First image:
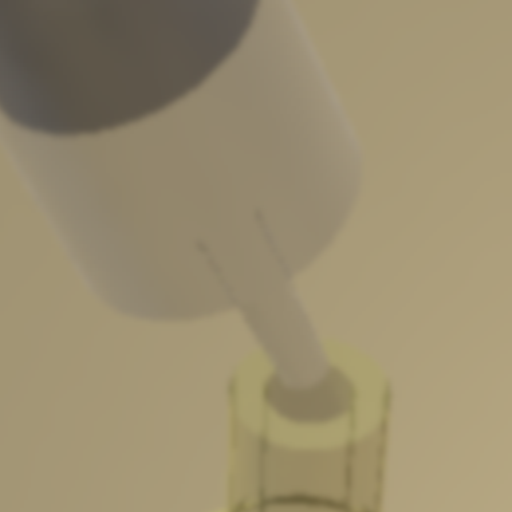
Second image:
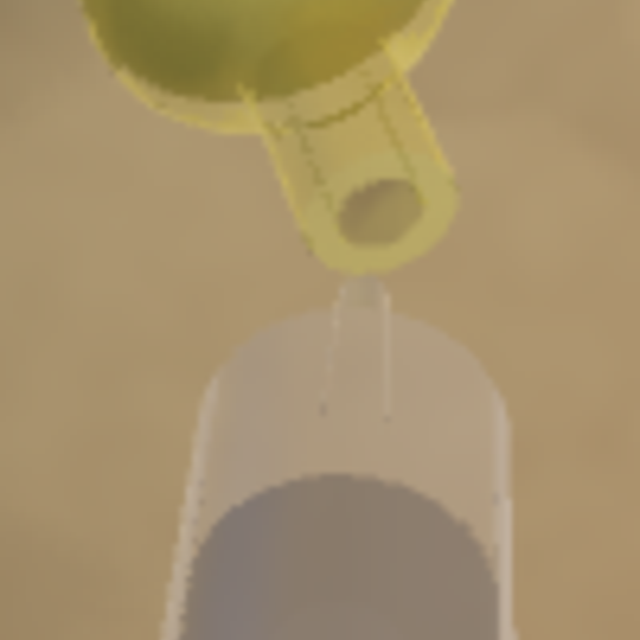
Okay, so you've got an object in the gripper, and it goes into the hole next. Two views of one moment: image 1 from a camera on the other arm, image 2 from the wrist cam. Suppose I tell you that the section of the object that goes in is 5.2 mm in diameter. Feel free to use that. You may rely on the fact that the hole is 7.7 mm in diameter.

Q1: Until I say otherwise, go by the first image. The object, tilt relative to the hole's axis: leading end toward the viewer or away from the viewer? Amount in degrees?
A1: 5 degrees away
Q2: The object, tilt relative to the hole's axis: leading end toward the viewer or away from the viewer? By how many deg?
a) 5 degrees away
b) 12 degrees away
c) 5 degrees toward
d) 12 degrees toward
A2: a
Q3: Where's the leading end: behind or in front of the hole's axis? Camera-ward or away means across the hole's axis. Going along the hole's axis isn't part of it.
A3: In front
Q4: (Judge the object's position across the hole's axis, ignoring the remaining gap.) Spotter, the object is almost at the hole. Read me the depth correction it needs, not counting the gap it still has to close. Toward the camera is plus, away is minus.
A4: -4.2 mm
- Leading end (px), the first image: (304, 369)
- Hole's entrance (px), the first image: (309, 391)
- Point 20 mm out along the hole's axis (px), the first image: (318, 212)
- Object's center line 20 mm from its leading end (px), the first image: (216, 205)
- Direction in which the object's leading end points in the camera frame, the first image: [0.41, 0.65, 0.64]
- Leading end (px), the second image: (363, 296)
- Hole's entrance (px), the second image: (381, 213)
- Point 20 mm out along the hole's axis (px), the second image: (452, 379)
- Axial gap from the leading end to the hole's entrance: 6.8 mm
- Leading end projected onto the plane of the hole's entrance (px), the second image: (341, 242)
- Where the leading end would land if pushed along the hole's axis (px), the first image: (301, 427)
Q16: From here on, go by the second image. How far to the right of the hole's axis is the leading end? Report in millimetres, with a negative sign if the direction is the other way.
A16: -4.0
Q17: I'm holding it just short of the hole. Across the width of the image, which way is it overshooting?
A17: To the left.
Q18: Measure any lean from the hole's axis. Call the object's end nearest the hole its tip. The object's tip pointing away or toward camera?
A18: away
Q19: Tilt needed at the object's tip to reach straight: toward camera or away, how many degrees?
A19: Toward, 17°
